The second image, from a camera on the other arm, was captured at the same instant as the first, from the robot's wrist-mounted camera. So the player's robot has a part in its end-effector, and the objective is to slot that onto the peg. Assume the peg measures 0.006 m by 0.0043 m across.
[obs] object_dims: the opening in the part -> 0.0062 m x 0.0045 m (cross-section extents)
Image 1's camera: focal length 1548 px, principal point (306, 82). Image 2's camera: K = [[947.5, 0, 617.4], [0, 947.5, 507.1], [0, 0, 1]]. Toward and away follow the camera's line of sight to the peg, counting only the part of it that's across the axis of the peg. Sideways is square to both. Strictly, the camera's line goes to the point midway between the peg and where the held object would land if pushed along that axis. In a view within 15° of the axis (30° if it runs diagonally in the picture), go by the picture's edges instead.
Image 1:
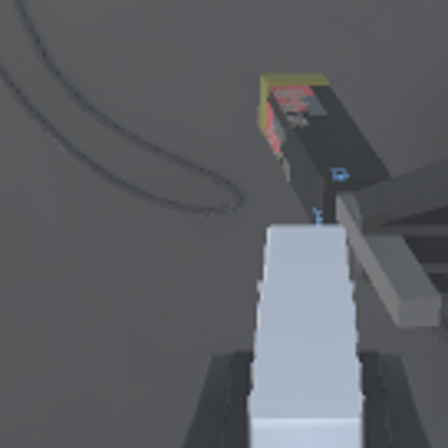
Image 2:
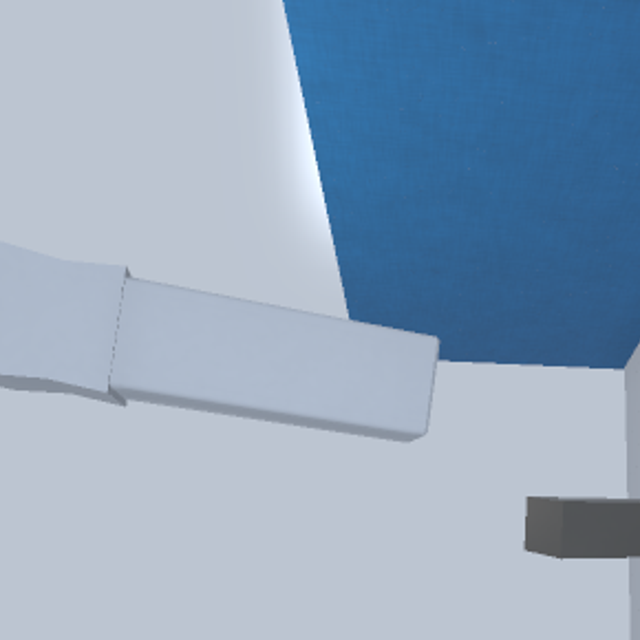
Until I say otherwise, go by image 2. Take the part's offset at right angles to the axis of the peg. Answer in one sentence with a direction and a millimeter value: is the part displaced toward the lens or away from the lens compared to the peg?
It is displaced 17 mm away from the lens.
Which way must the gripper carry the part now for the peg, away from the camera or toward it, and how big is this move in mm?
Toward the camera, 17 mm.
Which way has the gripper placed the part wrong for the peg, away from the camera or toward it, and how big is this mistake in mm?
Away from the camera, 17 mm.
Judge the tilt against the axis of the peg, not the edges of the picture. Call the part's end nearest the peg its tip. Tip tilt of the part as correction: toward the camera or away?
As correction, the tip should be tilted 12.1° away from the camera.
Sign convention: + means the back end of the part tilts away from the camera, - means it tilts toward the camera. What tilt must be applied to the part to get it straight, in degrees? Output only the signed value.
-12.1
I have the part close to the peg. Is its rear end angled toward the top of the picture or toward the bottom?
Top
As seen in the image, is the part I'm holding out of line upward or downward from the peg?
upward
